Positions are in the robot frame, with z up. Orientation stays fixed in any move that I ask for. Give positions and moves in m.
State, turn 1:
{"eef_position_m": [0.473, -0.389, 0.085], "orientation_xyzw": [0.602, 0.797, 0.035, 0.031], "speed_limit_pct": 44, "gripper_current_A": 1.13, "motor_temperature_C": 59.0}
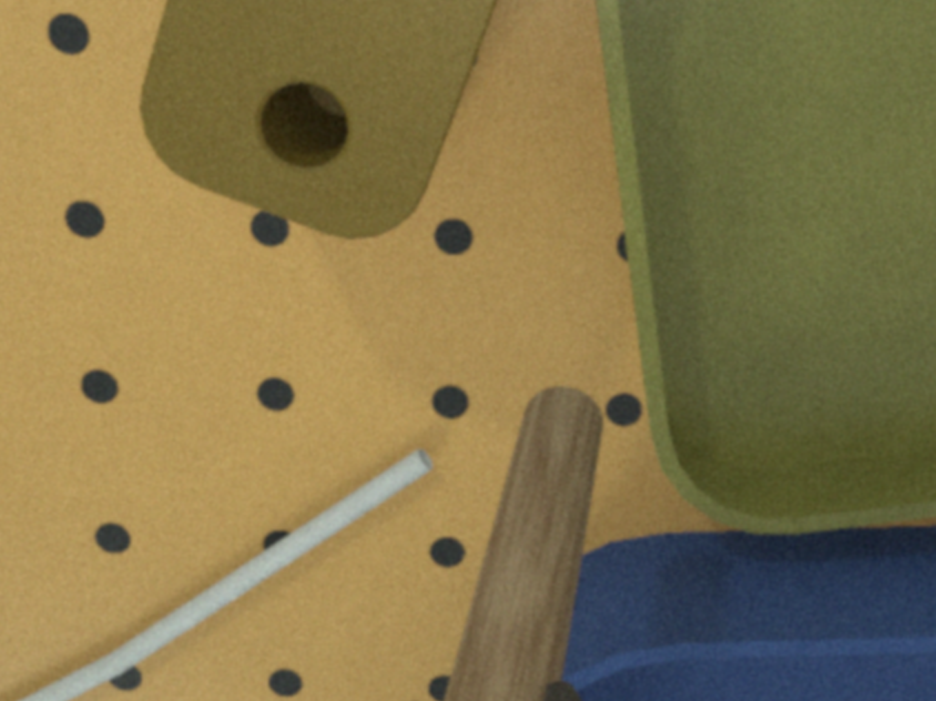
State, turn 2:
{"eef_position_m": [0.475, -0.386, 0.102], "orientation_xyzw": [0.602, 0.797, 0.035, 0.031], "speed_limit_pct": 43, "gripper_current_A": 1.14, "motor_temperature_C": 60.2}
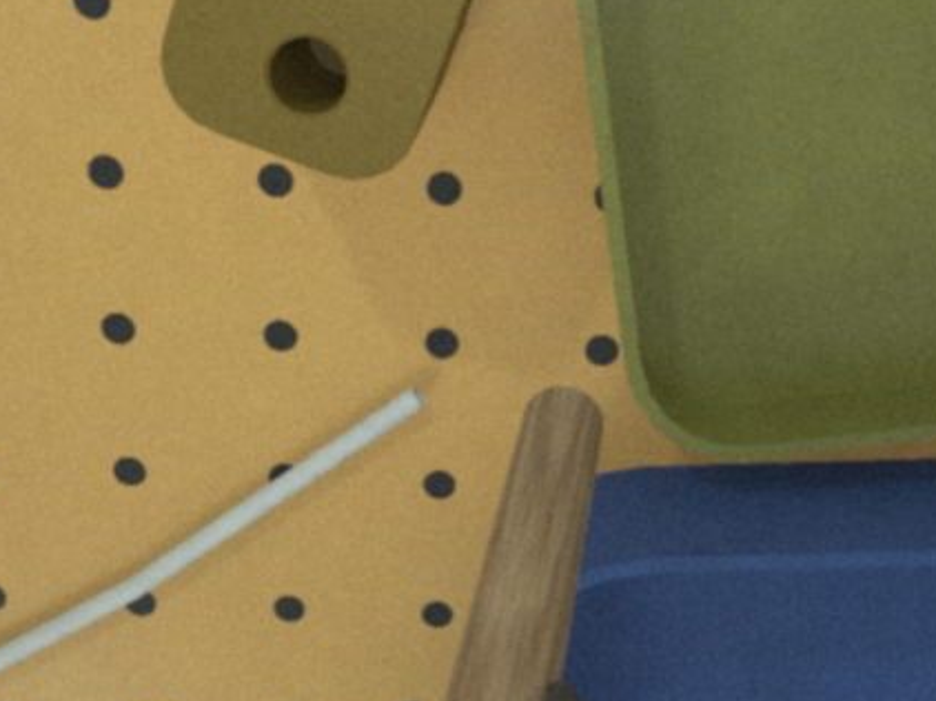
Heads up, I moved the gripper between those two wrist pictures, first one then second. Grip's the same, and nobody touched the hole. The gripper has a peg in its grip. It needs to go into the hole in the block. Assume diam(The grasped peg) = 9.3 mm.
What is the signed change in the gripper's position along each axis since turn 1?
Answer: [0.002, 0.003, 0.017]
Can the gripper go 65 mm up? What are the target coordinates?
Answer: [0.475, -0.386, 0.167]
